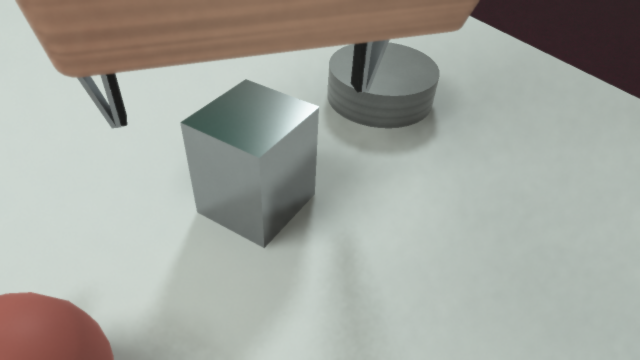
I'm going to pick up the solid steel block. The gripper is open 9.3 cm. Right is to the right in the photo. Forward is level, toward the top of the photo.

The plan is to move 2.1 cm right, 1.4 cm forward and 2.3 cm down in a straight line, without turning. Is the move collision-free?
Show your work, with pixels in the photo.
Path of the gripper's tip: [247, 103] to [299, 130]
Height above the table: 4.4 cm to 2.1 cm
Nothing is in the way.
Answer: Yes.
